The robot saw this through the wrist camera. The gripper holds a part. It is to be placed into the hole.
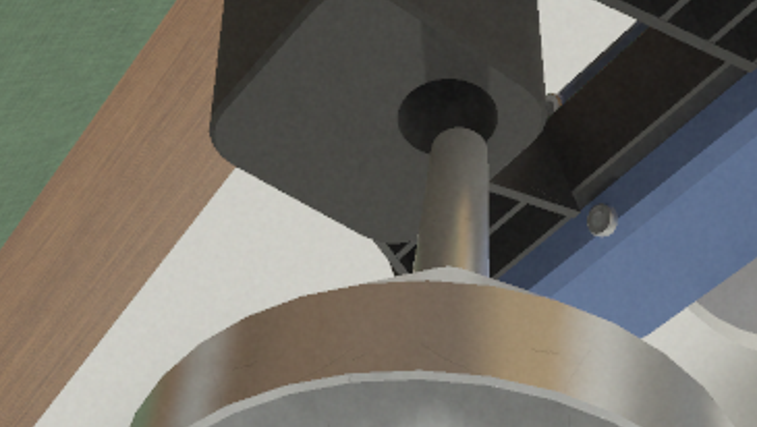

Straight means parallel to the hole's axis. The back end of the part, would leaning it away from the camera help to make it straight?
Yes

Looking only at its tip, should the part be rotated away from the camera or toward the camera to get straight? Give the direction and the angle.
Toward the camera, 10°

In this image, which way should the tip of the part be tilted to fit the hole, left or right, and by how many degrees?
Left, 3 degrees

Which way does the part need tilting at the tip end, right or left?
Left

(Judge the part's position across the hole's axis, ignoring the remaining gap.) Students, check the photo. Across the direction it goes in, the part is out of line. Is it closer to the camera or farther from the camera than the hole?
Farther

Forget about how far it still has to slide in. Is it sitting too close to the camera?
No

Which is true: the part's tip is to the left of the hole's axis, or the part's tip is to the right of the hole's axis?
right

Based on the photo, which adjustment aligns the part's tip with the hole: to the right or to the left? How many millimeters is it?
1.2 mm left
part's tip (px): (459, 152)
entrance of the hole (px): (447, 118)
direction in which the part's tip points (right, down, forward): [0.07, -0.69, 0.72]
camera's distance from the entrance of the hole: 17.0 cm
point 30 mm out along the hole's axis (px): (452, 320)
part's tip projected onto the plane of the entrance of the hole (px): (459, 147)
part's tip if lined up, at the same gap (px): (447, 123)
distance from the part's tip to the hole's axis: 4.6 mm
